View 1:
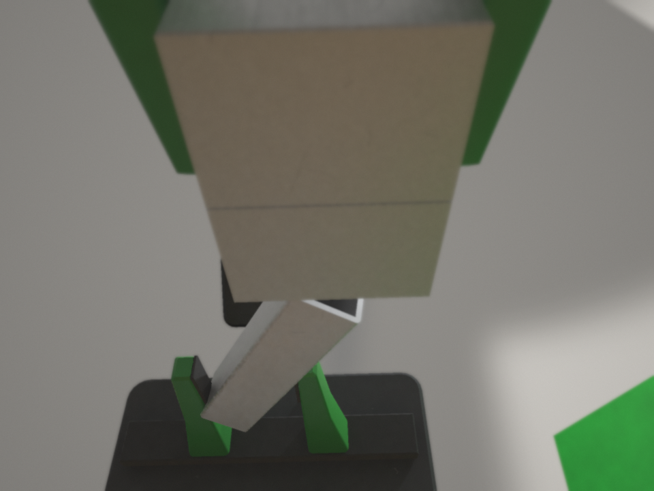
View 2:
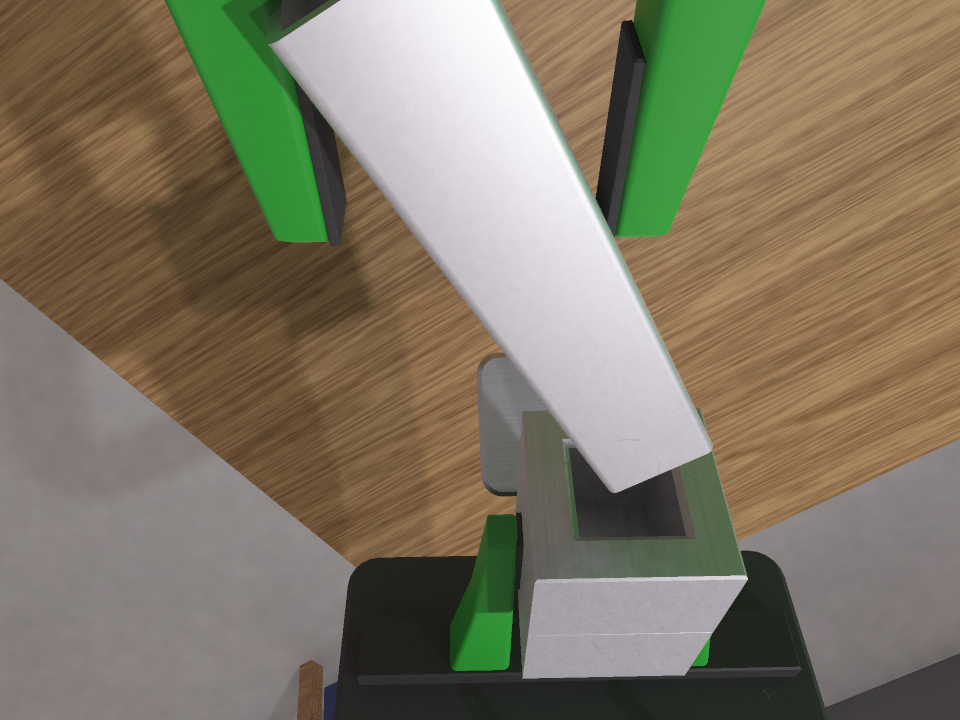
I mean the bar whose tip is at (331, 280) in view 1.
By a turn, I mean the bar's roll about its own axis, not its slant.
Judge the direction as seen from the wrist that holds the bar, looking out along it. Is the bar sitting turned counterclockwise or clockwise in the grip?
Counterclockwise
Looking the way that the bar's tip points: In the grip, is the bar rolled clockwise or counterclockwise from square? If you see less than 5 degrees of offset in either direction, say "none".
Counterclockwise
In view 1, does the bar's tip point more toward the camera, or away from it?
Toward
